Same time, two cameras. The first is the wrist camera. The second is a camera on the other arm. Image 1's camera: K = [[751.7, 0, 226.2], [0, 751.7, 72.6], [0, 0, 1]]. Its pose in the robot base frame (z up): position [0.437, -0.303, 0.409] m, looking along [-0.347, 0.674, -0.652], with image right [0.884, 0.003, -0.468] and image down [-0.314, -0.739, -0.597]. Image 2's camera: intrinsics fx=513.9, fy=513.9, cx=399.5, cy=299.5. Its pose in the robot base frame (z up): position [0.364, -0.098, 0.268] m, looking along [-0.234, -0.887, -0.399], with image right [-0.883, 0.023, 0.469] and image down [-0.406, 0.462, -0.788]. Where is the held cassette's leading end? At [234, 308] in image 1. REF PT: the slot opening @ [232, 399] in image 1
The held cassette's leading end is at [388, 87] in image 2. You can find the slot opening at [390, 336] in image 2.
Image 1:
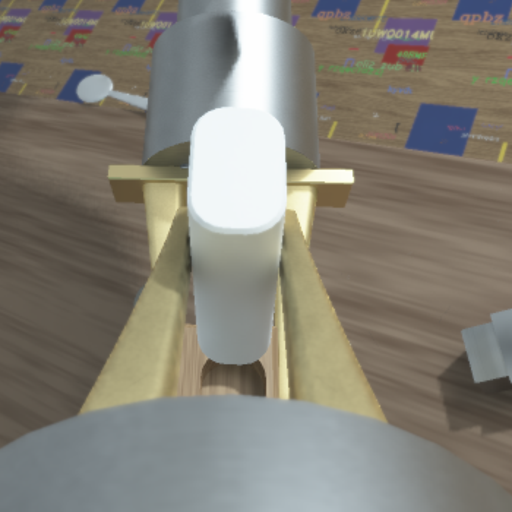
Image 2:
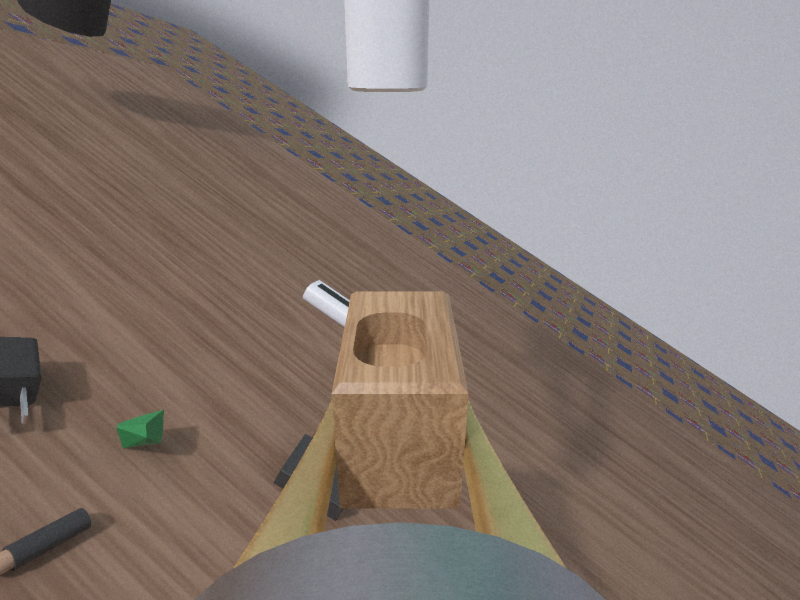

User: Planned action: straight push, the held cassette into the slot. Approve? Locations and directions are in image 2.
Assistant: Yes. It's lined up and straight, so push it straight in.
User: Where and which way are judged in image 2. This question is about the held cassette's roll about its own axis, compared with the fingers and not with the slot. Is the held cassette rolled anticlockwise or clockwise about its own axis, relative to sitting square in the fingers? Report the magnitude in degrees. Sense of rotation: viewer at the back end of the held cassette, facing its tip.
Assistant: 0°
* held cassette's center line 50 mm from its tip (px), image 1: [236, 196]
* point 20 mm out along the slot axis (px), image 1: [233, 376]
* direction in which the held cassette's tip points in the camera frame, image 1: [0.00, 0.66, 0.75]
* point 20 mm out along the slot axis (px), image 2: [390, 272]
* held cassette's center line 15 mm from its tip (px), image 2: [387, 12]
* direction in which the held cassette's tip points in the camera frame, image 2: [0.00, 0.90, 0.44]
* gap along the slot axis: 66 mm
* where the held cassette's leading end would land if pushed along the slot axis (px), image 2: [390, 336]
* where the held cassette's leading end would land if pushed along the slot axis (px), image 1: [232, 399]
